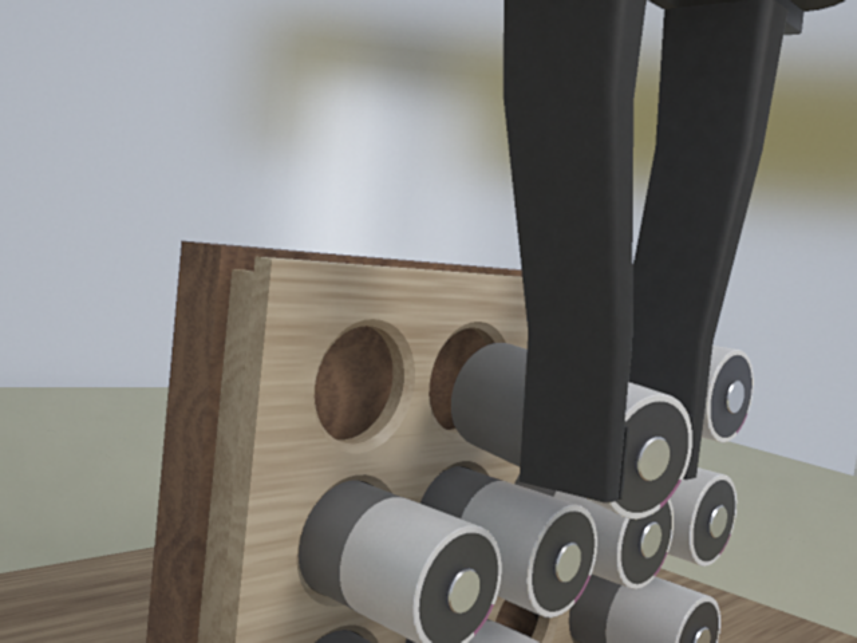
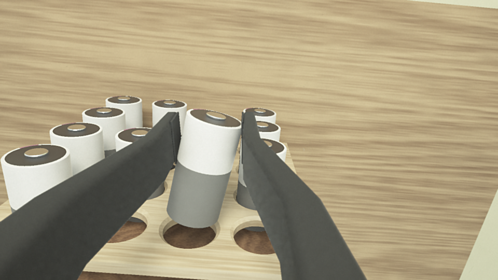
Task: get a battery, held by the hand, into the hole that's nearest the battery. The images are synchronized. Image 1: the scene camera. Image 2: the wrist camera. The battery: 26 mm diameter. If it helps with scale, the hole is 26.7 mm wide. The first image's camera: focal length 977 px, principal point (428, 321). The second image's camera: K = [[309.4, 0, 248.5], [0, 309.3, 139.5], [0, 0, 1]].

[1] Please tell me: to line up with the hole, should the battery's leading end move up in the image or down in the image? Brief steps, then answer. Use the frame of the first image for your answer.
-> Tip at (493, 395), hole at (471, 381)
Gap along the axis ≈ 8.1 mm
Pushed straight in, it lands at (468, 388)
Its miss has a component of 7.5 px down in the image
Scale that way ≈ 4.05 px/mm
Offset = 7.5 / 4.05 = 1.9 mm
Answer: Up

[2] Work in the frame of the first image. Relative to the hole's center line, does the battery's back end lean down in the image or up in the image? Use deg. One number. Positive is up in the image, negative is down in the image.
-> -5

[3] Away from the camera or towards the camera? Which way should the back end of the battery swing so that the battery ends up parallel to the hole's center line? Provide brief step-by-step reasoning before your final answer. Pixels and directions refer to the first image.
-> If it were straight, the battery would be seen about 51° from end-on
It's seen about 42° from end-on
Its back end leans 51 - 42 = 9° towards the camera, so its tip points away from the camera
Answer: Away
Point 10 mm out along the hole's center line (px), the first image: (502, 389)
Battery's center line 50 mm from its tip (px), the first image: (650, 457)
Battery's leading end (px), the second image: (193, 212)
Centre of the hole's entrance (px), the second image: (190, 228)
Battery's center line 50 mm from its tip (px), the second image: (215, 117)
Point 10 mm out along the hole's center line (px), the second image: (190, 211)
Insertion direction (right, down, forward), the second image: [-0.09, 0.93, 0.36]
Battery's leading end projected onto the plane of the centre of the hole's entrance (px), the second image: (192, 226)
